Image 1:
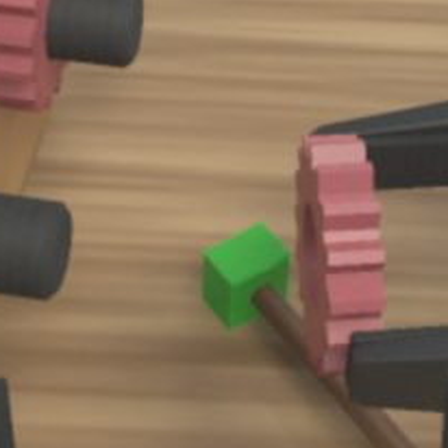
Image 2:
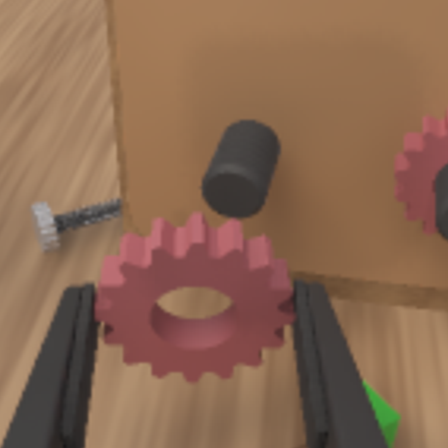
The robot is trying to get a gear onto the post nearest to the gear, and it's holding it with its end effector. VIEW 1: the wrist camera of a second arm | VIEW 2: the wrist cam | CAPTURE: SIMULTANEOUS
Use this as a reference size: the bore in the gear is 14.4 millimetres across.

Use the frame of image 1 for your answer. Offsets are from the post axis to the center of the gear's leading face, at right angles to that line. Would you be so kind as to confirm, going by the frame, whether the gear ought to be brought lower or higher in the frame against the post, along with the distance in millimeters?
Lower, 4 mm

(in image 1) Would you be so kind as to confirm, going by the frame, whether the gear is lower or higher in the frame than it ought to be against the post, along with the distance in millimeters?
Higher, 4 mm

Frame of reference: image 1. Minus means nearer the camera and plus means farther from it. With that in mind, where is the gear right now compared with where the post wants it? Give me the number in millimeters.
-3 mm

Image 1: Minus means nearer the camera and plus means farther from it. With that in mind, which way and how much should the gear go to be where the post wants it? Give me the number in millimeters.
+3 mm

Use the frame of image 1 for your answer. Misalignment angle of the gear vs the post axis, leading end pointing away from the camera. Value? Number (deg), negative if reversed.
-10

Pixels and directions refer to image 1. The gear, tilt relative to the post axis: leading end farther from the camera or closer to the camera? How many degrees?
Closer, 10°
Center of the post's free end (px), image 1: (62, 252)
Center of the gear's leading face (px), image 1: (310, 255)
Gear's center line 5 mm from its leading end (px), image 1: (346, 253)
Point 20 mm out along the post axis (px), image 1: (202, 272)
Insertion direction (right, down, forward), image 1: [-0.99, -0.12, 0.10]
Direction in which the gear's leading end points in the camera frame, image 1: [-0.99, 0.04, -0.10]
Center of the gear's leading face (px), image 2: (194, 288)
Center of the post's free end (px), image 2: (232, 195)
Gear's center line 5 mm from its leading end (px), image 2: (194, 309)
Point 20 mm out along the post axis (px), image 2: (208, 256)
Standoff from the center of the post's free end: 3.5 cm
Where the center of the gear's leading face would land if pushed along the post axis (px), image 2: (238, 175)
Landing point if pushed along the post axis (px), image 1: (62, 220)

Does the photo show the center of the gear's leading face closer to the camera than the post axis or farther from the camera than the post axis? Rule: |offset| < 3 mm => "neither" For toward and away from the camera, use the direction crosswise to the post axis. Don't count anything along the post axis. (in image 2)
Closer

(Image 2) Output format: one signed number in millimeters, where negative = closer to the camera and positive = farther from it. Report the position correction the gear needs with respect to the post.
5
